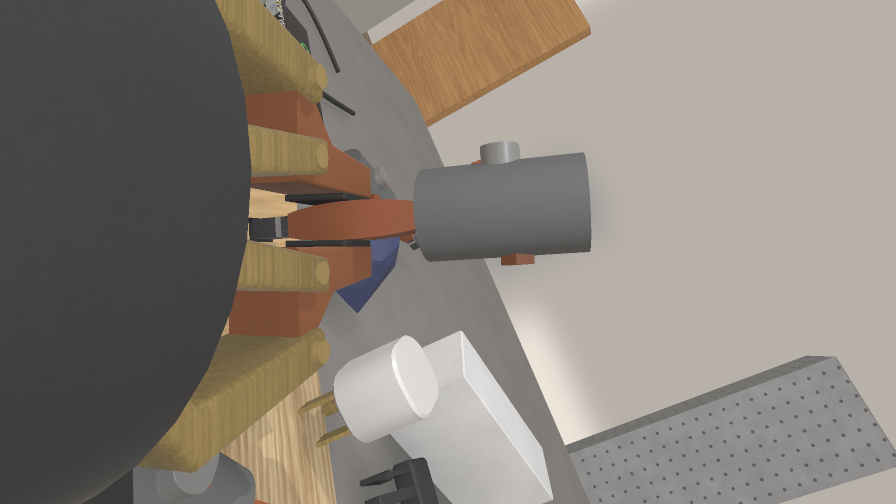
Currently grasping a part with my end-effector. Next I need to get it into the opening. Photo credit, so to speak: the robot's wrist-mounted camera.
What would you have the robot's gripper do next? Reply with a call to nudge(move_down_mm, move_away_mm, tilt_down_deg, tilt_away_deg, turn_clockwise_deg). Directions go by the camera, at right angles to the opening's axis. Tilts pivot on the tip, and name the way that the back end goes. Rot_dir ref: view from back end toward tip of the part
nudge(0.1, -0.2, 2, -1, -1)
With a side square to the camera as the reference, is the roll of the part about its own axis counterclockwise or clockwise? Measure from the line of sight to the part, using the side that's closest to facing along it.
clockwise
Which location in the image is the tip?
(262,229)
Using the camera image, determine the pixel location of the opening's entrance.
(261,230)
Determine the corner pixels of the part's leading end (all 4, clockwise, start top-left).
(252,219), (271,221), (272,238), (253,238)
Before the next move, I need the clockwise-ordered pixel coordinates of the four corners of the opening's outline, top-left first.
(249,218), (271,220), (272,240), (250,240)
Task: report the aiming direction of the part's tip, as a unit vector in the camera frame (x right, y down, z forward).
[-0.97, 0.06, 0.22]
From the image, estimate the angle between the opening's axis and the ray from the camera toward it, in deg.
55.4 degrees
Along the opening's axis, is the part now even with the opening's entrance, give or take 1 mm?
yes
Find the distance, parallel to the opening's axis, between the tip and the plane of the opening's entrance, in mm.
0.3 mm
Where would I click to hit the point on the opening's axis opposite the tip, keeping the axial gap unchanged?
(262,230)
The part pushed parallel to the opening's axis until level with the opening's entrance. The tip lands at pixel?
(261,229)
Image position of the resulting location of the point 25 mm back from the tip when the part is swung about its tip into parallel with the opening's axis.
(352,225)
